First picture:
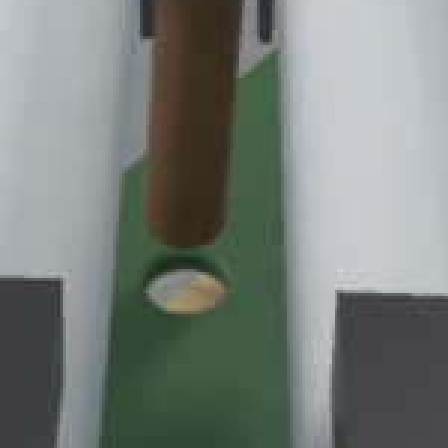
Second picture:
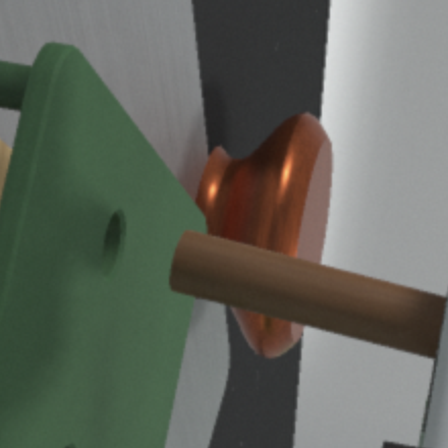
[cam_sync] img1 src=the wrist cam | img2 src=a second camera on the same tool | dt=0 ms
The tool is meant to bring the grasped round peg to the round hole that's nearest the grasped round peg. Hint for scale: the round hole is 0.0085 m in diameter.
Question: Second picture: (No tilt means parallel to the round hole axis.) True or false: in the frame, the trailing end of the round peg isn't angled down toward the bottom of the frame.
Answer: False
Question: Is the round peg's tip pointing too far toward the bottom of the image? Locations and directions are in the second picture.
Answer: No
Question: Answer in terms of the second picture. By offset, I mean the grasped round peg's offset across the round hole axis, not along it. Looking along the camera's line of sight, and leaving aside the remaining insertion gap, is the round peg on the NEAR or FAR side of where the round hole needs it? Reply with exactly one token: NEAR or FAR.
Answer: NEAR
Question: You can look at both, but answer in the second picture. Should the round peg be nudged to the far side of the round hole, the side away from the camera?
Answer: Yes
